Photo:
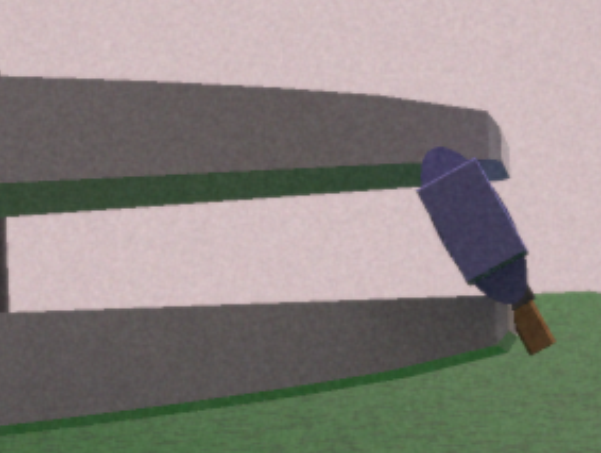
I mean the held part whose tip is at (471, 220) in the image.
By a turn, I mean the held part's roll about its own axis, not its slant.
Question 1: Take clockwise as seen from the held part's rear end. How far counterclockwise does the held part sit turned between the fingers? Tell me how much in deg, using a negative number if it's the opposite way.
-27
